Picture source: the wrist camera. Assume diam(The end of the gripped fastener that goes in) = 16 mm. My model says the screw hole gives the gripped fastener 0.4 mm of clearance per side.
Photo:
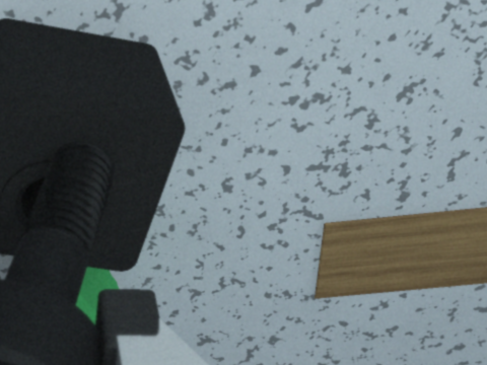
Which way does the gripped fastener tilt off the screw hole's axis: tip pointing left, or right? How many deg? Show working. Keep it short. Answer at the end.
Tip at (84, 165)
50 mm back along its center line: (28, 324)
If it were straight, that would be at (102, 309)
The difference has a component of 75.6 px left
At about 5.21 px/mm, that's 75.6 / 5.21 = 14.5 mm
Its tail end leans asin(14.5 / 50) = 17° that way, so its tip points right
=> Right, 17°
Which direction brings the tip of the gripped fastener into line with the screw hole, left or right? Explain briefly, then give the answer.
Tip at (84, 165), screw hole at (53, 207)
Gap along the axis ≈ 2.4 mm
Pushed straight in, it lands at (83, 159)
Its miss has a component of 34.3 px right
Scale that way ≈ 3.93 px/mm
Offset = 34.3 / 3.93 = 8.7 mm
=> Left
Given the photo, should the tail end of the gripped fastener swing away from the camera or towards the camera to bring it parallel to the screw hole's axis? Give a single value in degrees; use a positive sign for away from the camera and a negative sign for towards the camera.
-6
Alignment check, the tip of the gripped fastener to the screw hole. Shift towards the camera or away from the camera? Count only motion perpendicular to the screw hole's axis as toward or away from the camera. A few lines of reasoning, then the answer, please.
Tip at (84, 165), screw hole at (53, 207)
Gap along the axis ≈ 2.4 mm
Pushed straight in, it lands at (83, 159)
Its miss has a component of 44.2 px towards the camera
Scale that way ≈ 3.22 px/mm
Offset = 44.2 / 3.22 = 13.7 mm
=> Away
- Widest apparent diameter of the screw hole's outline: 64 px
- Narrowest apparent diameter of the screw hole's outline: 51 px
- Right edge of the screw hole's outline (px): (85, 204)
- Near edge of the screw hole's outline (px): (50, 180)
